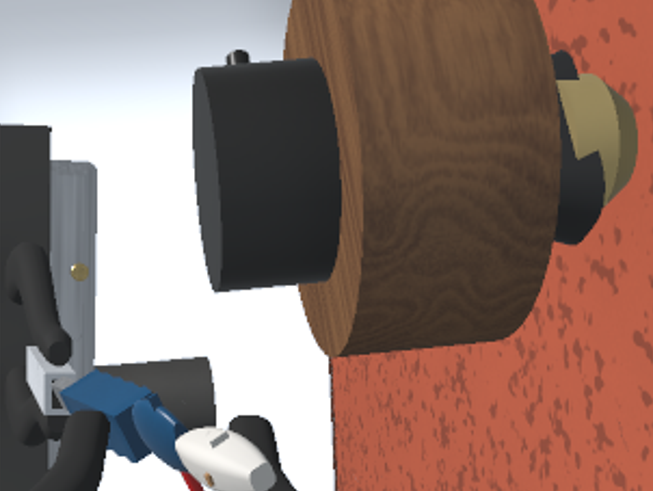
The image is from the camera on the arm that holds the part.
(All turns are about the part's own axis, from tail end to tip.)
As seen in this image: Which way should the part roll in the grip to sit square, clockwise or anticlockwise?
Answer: clockwise
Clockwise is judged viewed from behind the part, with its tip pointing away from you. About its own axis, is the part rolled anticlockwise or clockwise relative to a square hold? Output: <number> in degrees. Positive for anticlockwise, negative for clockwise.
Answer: 29
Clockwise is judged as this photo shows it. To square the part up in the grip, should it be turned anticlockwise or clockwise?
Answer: clockwise
